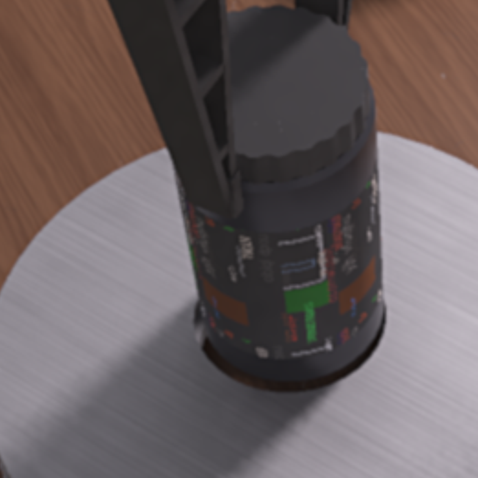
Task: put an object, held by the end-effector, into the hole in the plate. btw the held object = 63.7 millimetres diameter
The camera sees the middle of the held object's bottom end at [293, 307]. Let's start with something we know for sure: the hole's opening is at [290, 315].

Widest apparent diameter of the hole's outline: 193 px
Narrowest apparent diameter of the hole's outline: 149 px
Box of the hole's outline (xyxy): [193, 243, 386, 392]
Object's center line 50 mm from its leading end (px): [282, 220]
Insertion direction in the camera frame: [0.00, 0.64, 0.77]
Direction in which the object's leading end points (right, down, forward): [0.03, 0.57, 0.82]
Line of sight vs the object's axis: 35 degrees
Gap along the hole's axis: 4 mm
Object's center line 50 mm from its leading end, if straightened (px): [288, 211]
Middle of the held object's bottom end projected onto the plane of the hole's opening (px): [293, 314]
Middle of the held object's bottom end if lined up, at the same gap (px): [289, 308]
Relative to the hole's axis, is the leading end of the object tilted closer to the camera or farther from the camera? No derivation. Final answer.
Farther
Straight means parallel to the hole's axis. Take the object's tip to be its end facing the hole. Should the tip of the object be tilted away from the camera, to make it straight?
No
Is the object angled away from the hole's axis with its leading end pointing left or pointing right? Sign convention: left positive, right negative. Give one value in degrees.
-2
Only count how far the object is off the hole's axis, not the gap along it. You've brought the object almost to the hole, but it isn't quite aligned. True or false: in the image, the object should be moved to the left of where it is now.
True
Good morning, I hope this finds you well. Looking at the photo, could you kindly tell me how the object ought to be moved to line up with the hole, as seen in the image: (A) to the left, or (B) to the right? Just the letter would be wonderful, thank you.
A
